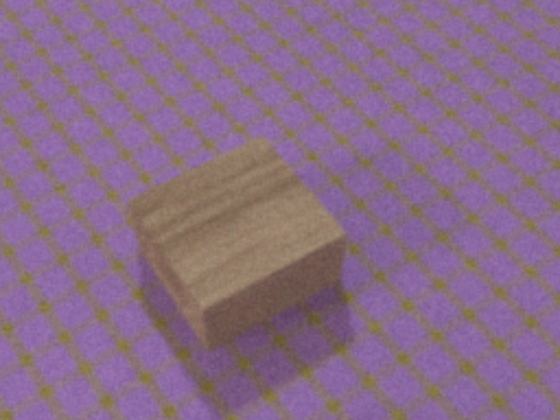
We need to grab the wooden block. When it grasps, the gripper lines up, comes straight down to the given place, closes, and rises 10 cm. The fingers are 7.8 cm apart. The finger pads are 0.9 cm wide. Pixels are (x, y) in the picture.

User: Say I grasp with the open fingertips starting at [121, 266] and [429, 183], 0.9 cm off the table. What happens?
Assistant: It's held firmly, and lifts cleanly.
